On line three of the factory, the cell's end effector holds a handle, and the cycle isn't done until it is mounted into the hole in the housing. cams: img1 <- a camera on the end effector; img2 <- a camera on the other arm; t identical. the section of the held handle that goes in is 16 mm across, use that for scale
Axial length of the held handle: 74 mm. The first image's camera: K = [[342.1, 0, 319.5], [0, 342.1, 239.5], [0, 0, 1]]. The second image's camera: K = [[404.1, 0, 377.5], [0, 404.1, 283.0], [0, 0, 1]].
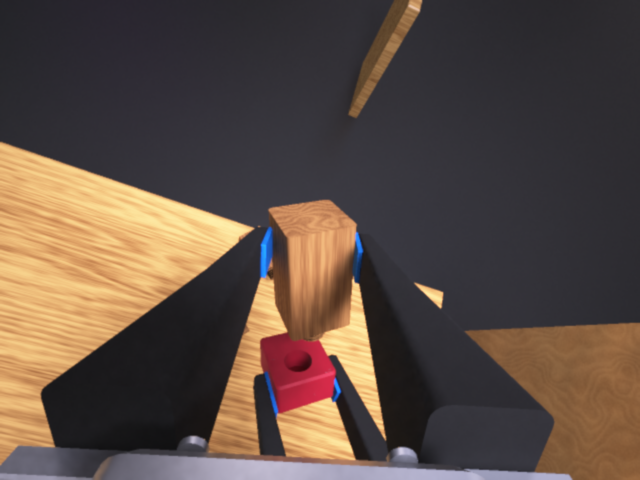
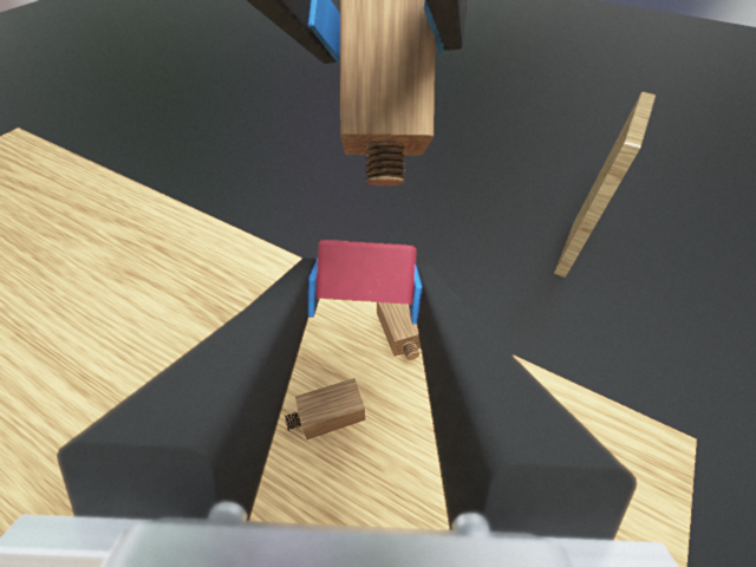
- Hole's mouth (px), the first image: (298, 360)
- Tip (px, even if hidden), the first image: (311, 332)
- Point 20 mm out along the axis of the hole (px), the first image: (299, 336)
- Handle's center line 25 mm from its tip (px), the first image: (311, 297)
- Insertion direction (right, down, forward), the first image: [-0.07, 0.88, 0.48]
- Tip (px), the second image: (385, 183)
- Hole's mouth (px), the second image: (365, 242)
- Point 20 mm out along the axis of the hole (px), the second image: (369, 193)
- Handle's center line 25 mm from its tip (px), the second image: (385, 117)
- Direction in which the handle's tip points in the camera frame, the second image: [-0.01, 1.00, 0.09]
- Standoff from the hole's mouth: 24.0 mm
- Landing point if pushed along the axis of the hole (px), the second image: (381, 243)
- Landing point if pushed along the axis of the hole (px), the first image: (309, 361)
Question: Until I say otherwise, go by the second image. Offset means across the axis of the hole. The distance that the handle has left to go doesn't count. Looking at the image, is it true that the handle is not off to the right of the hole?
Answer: No
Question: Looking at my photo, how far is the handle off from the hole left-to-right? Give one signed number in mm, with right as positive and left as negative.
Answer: +6.1 mm
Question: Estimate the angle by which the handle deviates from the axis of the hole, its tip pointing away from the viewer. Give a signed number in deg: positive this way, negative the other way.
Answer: -1
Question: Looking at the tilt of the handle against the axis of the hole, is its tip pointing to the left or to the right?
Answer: Right
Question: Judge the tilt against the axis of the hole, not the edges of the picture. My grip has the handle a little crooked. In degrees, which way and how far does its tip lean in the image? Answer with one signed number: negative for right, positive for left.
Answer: -3°
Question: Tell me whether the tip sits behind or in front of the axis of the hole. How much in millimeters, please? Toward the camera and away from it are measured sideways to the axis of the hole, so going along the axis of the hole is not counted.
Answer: 2.8 mm in front
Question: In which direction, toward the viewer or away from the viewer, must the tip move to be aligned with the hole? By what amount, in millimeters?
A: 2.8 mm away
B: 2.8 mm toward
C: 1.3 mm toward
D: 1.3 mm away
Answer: A
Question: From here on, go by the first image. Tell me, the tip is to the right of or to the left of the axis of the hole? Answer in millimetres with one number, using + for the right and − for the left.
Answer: 6.7
